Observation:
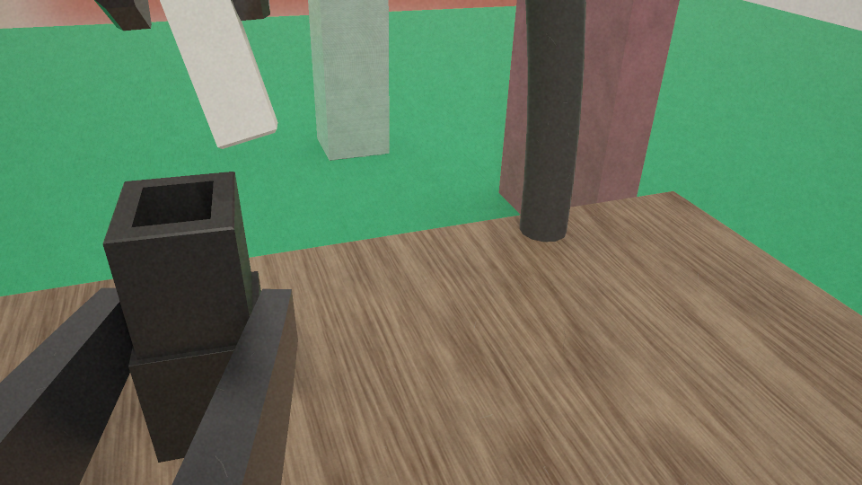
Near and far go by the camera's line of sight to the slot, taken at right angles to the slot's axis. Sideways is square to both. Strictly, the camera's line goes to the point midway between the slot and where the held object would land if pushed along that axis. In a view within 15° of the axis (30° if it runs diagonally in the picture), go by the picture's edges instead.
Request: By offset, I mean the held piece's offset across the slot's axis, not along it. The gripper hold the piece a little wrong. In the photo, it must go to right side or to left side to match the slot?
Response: Left side
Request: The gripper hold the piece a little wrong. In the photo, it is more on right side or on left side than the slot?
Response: Right side
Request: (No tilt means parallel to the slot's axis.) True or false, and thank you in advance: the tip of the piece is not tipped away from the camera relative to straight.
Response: True
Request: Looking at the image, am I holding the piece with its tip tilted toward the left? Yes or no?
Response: No
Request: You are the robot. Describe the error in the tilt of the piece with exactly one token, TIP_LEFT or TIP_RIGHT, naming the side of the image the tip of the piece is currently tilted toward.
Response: TIP_RIGHT
